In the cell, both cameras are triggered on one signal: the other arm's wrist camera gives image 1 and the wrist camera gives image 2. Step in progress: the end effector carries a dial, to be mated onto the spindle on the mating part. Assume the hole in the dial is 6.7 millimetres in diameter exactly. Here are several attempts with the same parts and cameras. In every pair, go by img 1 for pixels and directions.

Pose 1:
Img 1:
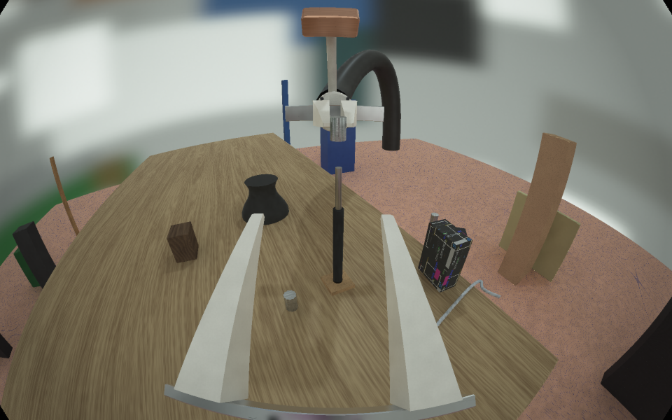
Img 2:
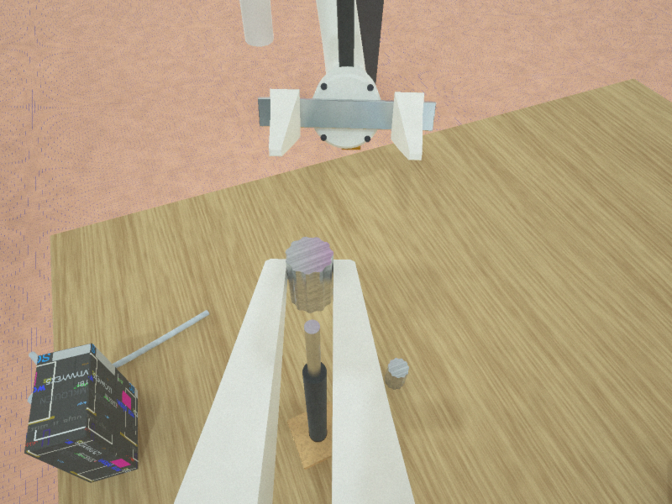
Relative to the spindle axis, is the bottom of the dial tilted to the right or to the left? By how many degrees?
0.4° left
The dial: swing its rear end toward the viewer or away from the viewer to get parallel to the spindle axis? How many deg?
1.2° away

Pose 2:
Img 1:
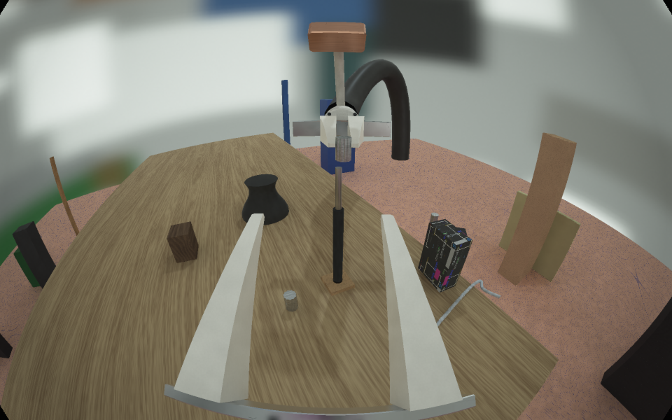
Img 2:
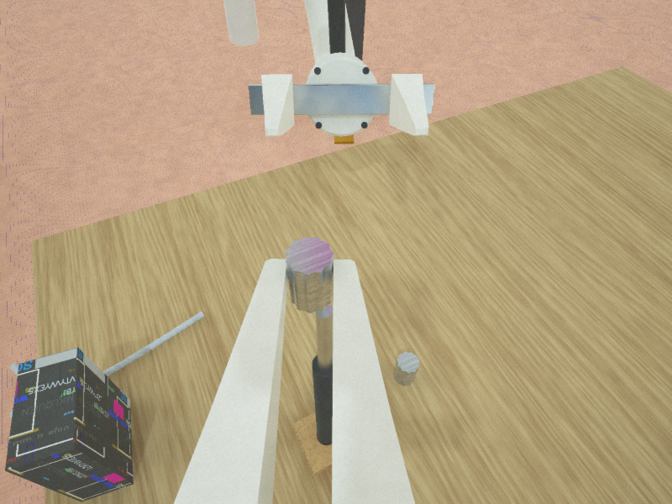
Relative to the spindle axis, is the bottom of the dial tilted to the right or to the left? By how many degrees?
0.0°
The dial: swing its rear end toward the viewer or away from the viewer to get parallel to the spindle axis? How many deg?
0.0°

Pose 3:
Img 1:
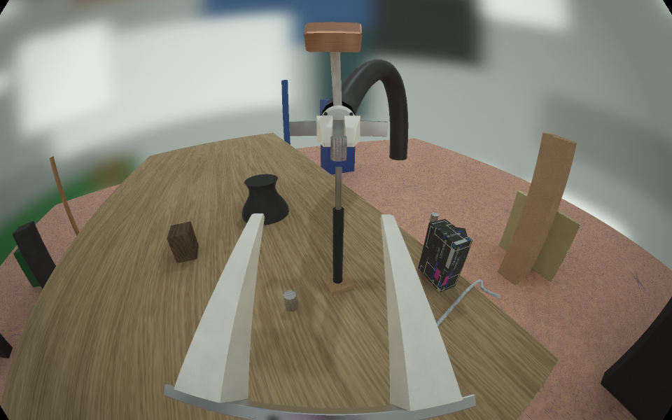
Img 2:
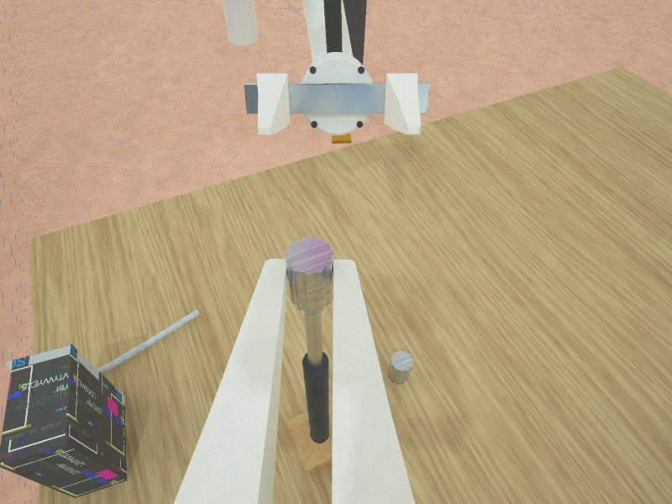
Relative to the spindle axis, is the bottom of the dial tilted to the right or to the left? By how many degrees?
0.0°
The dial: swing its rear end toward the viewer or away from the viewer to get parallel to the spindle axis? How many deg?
0.0°

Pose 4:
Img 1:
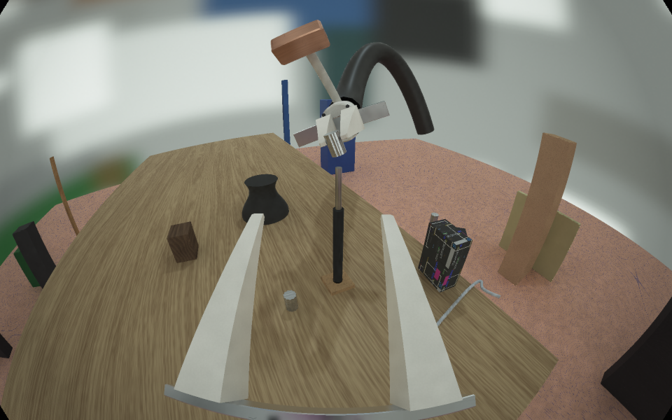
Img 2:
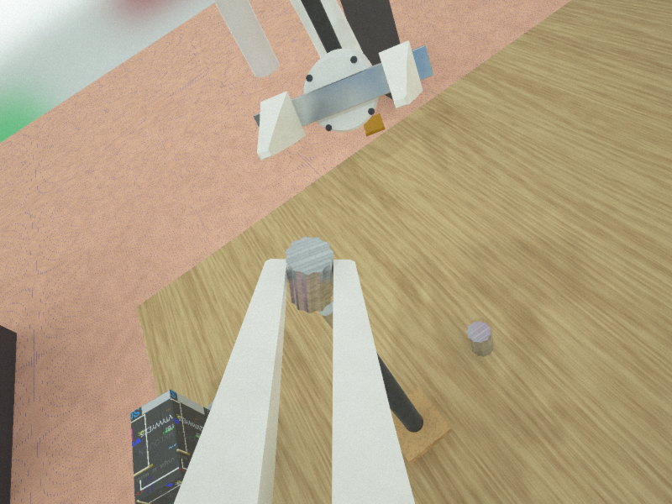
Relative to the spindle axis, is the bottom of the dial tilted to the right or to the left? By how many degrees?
21.3° right
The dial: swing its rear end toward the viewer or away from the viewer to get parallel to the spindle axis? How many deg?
0.4° toward

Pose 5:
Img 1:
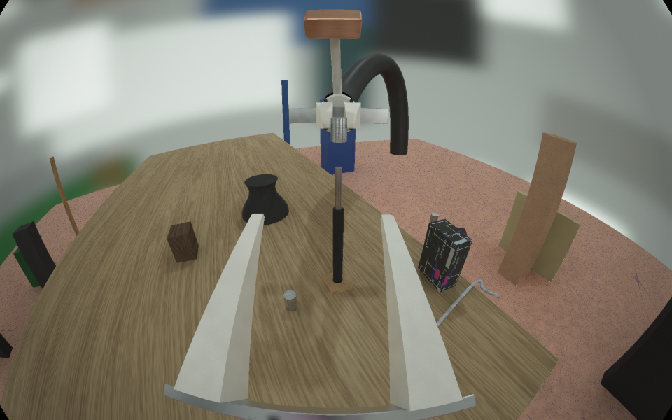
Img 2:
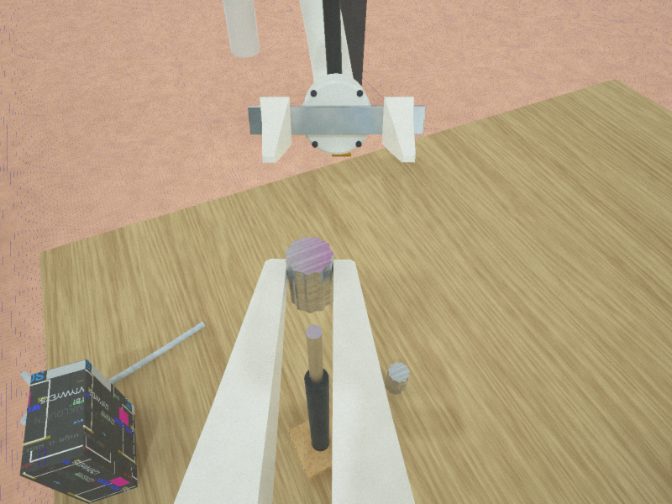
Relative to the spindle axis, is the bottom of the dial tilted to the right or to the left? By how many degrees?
0.0°
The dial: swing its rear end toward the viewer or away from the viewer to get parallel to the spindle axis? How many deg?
0.0°

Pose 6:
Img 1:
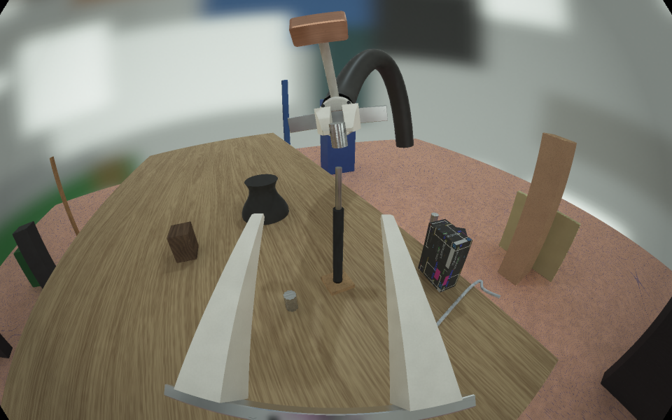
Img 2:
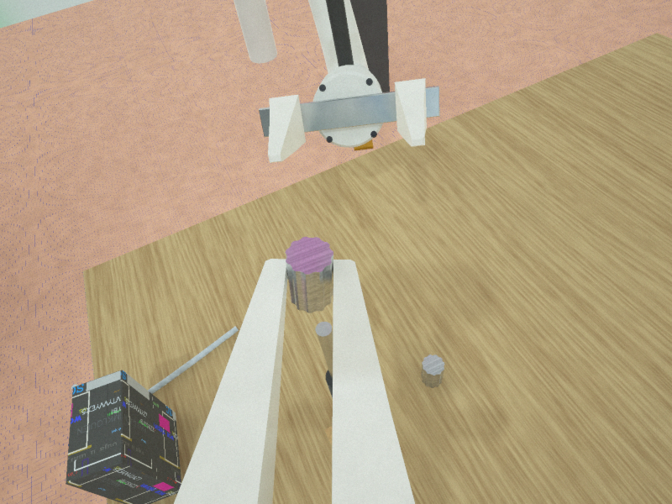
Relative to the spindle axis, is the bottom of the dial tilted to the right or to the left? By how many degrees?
7.8° right
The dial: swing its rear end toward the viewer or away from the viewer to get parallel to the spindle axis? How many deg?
0.4° away
